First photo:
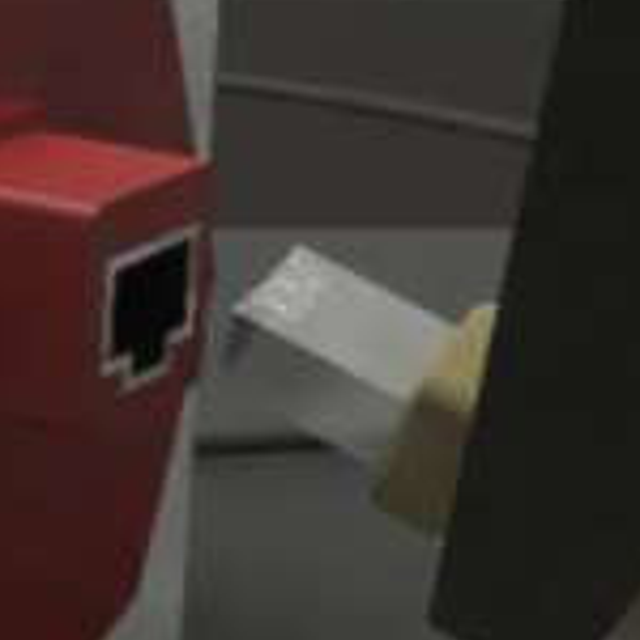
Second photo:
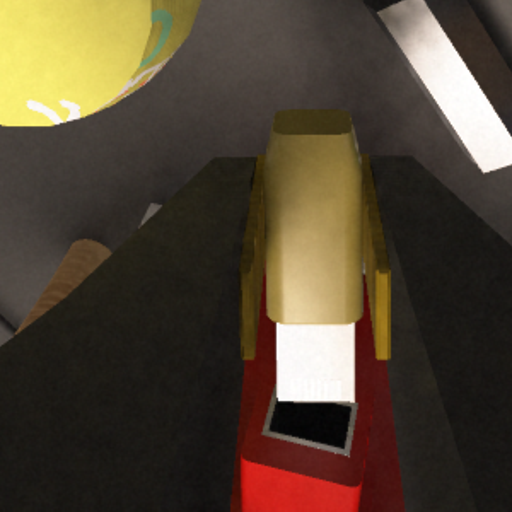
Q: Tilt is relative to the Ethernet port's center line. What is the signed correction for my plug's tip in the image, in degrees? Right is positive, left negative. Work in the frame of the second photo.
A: -4.3°
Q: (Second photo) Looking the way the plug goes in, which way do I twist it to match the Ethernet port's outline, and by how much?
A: Clockwise, 11.4°
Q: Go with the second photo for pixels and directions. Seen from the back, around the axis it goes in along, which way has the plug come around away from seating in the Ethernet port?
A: Counterclockwise
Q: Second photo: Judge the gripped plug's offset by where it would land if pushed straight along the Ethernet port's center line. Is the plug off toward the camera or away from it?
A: toward
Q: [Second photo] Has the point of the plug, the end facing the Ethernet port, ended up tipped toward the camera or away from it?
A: Toward the camera
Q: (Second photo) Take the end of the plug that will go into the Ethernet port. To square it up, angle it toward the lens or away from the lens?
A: Away from the lens
